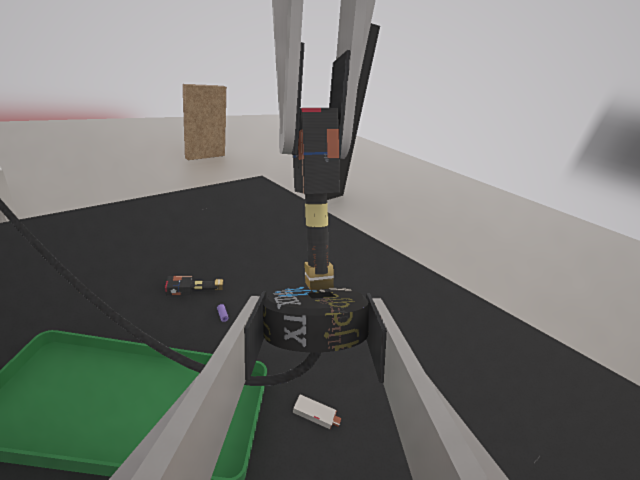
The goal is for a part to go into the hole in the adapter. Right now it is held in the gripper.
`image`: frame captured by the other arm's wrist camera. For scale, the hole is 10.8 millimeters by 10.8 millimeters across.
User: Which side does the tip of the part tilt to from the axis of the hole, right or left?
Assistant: Right
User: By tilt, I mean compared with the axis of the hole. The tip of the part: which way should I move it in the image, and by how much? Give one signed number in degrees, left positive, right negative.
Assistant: 2°
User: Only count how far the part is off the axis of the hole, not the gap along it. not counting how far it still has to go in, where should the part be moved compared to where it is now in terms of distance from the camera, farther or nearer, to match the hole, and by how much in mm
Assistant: nearer, 4 mm
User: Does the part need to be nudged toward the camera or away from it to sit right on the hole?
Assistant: Toward it
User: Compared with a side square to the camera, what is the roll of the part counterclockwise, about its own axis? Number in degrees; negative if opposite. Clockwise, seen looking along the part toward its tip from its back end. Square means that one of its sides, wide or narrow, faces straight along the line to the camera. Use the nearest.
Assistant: 13
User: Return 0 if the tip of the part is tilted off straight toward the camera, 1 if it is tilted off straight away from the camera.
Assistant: 1
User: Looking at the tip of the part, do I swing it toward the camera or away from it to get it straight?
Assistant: Toward
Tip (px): [319, 286]
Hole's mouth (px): [321, 294]
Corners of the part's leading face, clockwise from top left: [306, 283], [327, 281], [333, 288], [310, 290]
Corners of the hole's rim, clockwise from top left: [306, 293], [329, 291], [336, 296], [311, 298]
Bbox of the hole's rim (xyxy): [306, 291, 336, 298]
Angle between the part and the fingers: 8°
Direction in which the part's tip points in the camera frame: [0.04, 0.98, 0.19]
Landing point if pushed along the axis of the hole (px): [319, 292]
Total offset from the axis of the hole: 0.4 cm
